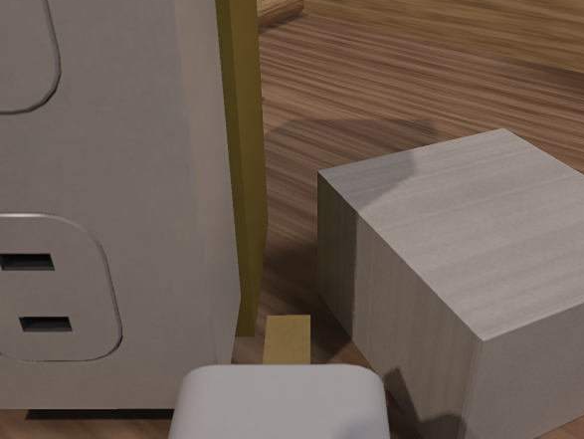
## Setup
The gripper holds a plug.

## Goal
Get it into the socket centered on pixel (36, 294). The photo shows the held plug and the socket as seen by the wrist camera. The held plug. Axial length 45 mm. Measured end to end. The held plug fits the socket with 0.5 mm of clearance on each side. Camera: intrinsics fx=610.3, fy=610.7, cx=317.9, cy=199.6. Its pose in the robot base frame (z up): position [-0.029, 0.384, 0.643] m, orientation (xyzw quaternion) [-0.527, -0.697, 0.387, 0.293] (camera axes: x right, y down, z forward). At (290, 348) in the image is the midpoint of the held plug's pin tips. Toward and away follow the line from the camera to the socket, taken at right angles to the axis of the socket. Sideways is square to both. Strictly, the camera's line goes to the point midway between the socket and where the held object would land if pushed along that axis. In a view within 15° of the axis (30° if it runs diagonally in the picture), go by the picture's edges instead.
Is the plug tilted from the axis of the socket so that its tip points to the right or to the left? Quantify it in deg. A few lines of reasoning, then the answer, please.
Tip at (290, 348)
10 mm back along its center line: (287, 401)
If it were straight, that would be at (287, 401)
The difference has a component of 0.2 px to the right
At about 7.06 px/mm, that's 0.2 / 7.06 = 0.0 mm
Its rear end leans asin(0.0 / 10) = 0° that way
Answer: 0 deg

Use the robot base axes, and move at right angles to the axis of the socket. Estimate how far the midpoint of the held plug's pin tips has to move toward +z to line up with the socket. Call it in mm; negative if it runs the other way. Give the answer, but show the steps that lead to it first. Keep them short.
Move to the right ≈ -39.3 mm, along [-0.26, 0.90, -0.34]
Move away from the viewer ≈ 9.1 mm, along [0.09, -0.33, -0.94]
z: -39.3 × -0.34 + 9.1 × -0.94 = 4.8 mm
Answer: 4.8

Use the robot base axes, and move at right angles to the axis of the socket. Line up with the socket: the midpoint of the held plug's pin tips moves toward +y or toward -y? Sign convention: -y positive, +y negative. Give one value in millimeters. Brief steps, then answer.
Move to the right ≈ -39.3 mm, along [-0.26, 0.90, -0.34]
Move away from the viewer ≈ 9.1 mm, along [0.09, -0.33, -0.94]
y: -39.3 × 0.9 + 9.1 × -0.33 = -38.4 mm
Answer: 38.4

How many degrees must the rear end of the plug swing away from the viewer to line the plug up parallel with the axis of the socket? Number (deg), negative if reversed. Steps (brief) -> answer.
Tip at (290, 348)
10 mm back along its center line: (287, 401)
If it were straight, that would be at (287, 401)
The difference has a component of 0.2 px away from the viewer
At about 5.14 px/mm, that's 0.2 / 5.14 = 0.0 mm
Its rear end leans asin(0.0 / 10) = 0° that way
Answer: 0

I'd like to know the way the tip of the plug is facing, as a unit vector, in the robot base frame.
[-0.96, -0.28, 0.01]

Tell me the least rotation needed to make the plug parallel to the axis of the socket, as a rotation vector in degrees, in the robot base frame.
[0, 0, 0]

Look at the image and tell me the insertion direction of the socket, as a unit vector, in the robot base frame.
[-0.96, -0.28, 0.00]
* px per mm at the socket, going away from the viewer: 4.7
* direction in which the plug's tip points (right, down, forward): [0.00, -0.53, 0.85]
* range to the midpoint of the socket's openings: 10.7 cm
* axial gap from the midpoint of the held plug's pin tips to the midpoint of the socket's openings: 6.8 mm
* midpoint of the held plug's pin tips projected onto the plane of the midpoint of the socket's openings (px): (291, 317)
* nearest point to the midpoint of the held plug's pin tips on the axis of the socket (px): (18, 324)
